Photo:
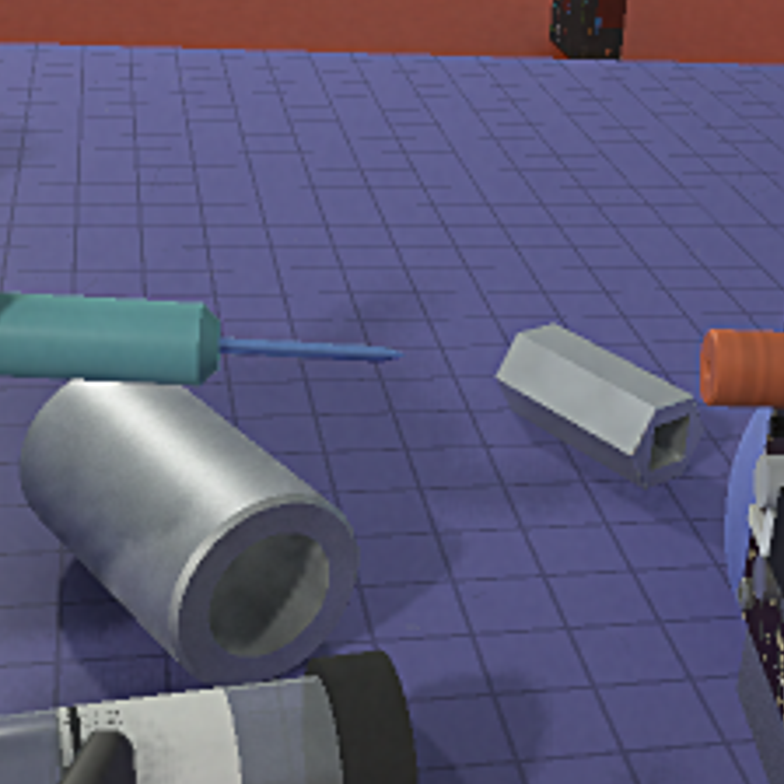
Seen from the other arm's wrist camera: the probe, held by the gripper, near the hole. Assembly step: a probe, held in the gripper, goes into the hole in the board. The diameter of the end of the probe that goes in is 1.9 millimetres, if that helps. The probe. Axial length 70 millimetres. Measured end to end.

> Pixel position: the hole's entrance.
(707, 367)
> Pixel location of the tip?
(404, 355)
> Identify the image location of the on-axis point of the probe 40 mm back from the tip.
(67, 337)
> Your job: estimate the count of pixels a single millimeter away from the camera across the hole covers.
1.8
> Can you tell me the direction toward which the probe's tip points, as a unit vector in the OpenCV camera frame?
[0.99, 0.05, 0.13]
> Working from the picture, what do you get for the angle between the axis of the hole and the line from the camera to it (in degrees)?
77°
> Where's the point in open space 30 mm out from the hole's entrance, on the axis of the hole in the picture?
(467, 357)
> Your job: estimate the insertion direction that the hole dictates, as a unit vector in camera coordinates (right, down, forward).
[0.99, 0.04, 0.13]
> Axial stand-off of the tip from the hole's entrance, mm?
37.7 mm
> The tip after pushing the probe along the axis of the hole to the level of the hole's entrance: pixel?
(707, 367)
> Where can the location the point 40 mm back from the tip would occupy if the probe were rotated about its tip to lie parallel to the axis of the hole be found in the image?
(67, 342)
